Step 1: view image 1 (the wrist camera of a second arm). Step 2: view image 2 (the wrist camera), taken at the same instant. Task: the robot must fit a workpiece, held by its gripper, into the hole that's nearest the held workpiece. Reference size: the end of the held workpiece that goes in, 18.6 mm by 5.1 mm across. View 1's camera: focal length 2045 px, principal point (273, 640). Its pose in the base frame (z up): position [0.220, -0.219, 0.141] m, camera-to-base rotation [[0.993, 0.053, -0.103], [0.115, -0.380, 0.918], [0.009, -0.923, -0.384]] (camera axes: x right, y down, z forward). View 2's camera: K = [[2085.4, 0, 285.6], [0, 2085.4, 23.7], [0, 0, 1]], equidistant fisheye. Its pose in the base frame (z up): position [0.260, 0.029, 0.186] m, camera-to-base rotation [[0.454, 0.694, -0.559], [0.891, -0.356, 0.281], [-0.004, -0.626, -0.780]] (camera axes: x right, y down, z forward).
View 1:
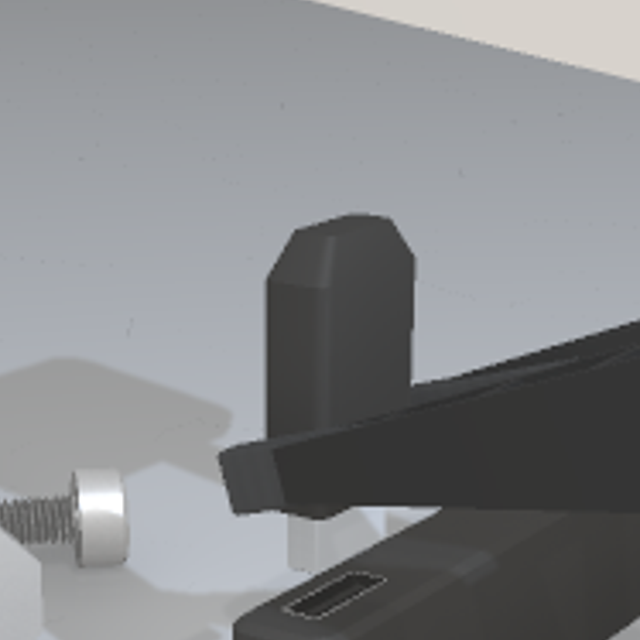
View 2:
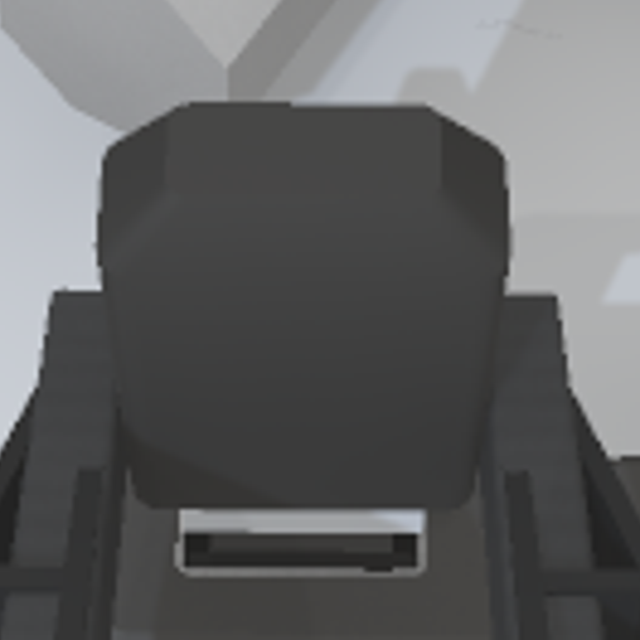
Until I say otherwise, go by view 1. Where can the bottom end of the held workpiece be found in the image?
(336, 553)

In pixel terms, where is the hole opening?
(335, 594)

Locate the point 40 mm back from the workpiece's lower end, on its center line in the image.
(342, 283)

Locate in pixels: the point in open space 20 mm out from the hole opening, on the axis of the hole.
(338, 464)

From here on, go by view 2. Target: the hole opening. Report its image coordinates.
(301, 538)

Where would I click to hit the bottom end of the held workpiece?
(303, 504)

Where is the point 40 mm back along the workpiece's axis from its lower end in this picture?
(303, 224)

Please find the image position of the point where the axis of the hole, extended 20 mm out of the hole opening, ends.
(302, 424)

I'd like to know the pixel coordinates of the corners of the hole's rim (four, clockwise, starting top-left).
(184, 505), (419, 507), (420, 571), (181, 569)

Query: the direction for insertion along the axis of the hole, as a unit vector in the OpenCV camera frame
[0.00, 0.63, 0.78]

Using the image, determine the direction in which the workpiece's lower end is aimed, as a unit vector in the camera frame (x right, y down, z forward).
[0.01, 0.63, 0.78]

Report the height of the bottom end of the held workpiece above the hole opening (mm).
6 mm

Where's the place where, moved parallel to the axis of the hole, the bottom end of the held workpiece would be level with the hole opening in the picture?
(303, 537)

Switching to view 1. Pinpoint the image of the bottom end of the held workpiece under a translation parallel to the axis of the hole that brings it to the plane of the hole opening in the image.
(335, 594)
